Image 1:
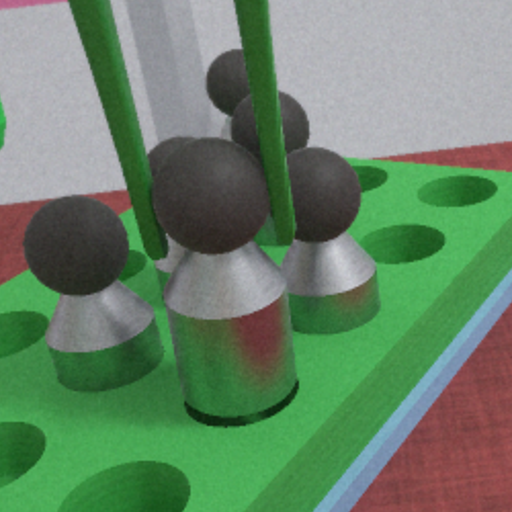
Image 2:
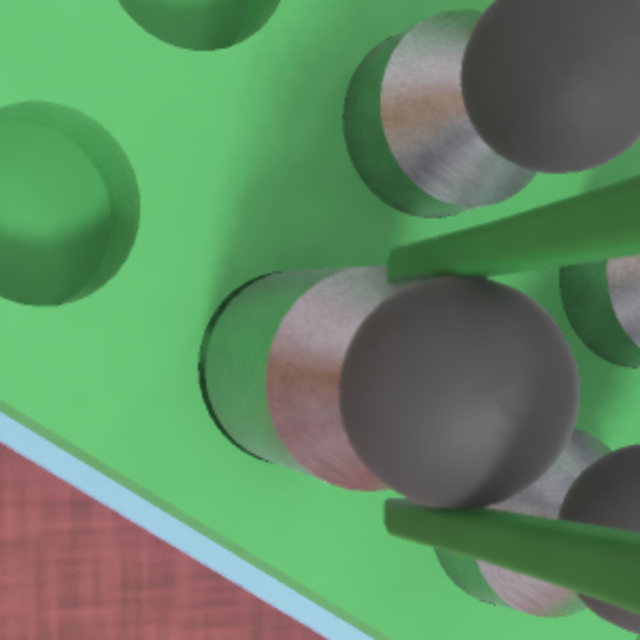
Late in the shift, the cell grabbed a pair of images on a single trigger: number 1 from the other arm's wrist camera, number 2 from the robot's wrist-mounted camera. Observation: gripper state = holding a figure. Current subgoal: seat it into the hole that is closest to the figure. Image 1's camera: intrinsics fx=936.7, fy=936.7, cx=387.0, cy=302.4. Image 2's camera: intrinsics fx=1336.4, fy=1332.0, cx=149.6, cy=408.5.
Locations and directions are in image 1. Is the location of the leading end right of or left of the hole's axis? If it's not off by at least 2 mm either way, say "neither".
neither
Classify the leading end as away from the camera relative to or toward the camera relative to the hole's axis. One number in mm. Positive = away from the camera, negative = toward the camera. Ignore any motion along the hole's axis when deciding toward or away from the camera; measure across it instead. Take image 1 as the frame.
0.0
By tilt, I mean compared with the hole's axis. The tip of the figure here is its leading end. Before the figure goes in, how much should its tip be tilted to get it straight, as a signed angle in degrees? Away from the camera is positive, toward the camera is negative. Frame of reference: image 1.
-4.2°
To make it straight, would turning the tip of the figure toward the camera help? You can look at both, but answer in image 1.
Yes
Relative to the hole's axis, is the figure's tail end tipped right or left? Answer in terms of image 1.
right
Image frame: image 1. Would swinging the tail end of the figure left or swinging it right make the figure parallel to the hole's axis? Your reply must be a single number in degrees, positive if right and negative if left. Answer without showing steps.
-3.0
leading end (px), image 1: x=239, y=381
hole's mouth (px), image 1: x=241, y=392
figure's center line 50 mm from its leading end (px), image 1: x=207, y=167
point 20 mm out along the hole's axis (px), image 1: x=224, y=312
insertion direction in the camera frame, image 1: [0.10, 0.87, 0.48]
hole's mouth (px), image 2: x=289, y=368
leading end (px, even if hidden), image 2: x=298, y=367
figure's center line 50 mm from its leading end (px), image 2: x=486, y=397
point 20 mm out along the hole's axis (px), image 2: x=358, y=365
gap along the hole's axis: 2.8 mm
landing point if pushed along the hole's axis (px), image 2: x=289, y=368
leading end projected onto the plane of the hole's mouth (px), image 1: x=241, y=392
